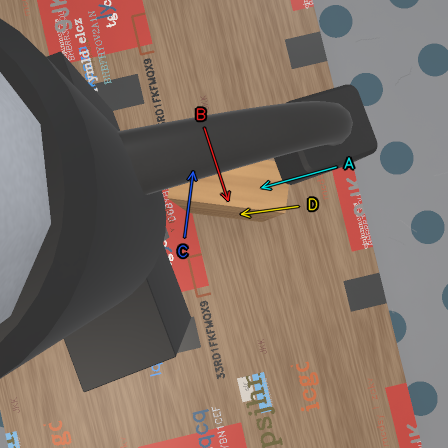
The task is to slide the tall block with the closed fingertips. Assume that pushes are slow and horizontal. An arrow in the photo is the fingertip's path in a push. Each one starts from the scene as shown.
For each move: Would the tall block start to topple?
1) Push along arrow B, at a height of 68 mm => Yes.
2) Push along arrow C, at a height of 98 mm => Yes.
